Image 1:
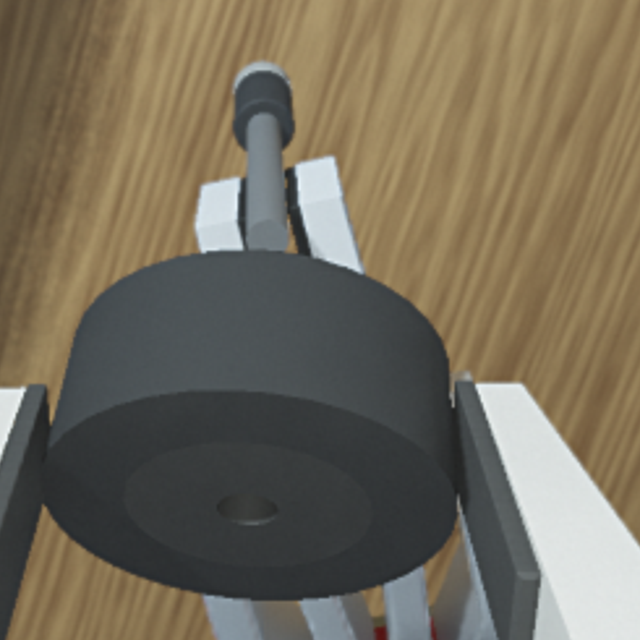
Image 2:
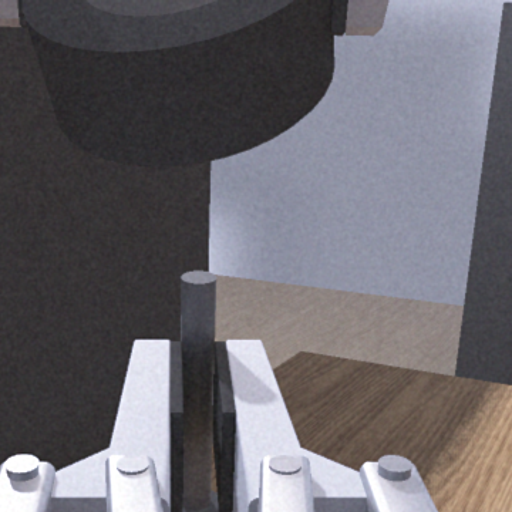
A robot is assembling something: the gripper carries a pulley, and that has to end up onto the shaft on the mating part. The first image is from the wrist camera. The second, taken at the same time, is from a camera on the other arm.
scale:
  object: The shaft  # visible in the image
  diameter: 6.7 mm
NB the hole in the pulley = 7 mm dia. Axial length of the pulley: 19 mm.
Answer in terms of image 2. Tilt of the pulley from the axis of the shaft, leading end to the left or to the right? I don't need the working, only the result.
right
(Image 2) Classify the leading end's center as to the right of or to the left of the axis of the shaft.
left
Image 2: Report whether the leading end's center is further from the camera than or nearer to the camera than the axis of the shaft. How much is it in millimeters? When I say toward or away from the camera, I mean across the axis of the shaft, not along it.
1.3 mm nearer
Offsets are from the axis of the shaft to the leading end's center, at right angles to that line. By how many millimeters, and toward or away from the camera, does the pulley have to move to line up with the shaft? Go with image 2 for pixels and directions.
1.3 mm away from the camera.
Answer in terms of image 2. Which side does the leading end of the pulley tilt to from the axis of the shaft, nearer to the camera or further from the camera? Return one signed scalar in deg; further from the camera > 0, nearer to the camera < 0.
21
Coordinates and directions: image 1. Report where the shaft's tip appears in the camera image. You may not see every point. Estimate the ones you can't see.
[267, 239]
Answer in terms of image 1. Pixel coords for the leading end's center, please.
[261, 369]
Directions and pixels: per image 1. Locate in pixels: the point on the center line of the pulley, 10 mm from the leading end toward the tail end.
[254, 439]
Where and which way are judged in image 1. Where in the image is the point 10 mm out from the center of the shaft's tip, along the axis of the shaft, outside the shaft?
[268, 268]
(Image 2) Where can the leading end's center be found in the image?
[192, 84]
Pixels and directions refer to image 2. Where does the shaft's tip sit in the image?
[198, 277]
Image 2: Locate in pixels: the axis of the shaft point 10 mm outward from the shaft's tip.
[199, 225]
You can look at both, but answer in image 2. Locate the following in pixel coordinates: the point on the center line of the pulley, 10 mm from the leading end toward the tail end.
[182, 26]
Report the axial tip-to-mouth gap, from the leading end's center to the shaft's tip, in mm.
34.4
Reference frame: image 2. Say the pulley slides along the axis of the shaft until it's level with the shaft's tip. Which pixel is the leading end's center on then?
[190, 279]
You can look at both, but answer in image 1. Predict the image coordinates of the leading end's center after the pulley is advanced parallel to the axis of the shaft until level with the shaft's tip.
[259, 248]
